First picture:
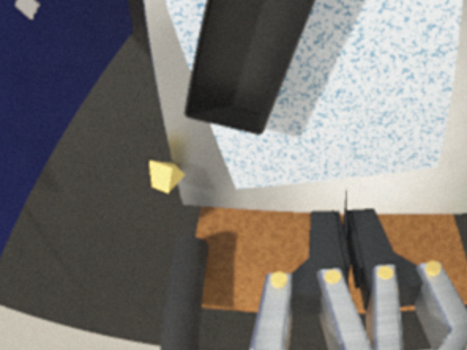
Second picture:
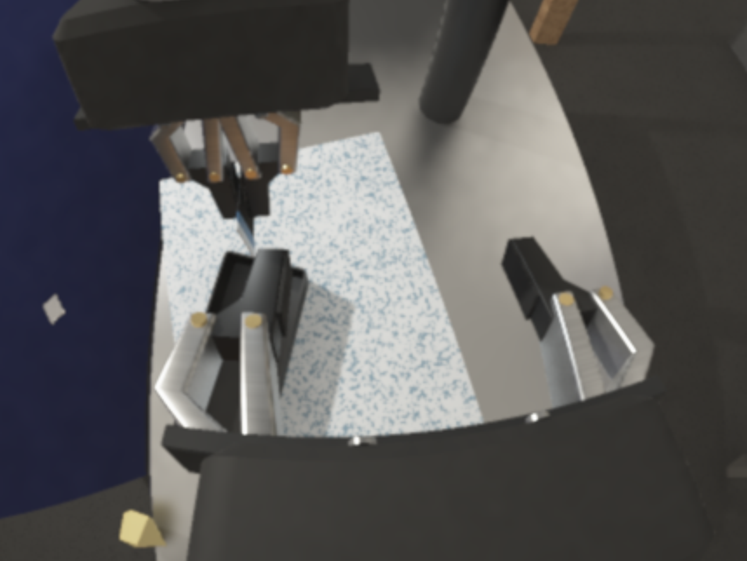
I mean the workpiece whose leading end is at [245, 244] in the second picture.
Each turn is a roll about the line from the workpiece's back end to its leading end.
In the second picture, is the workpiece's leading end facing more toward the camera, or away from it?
toward
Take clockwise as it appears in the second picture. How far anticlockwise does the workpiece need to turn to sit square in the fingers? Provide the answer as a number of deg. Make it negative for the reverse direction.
-8.8
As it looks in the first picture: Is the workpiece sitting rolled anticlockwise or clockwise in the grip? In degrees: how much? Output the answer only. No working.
clockwise, 8.8 degrees
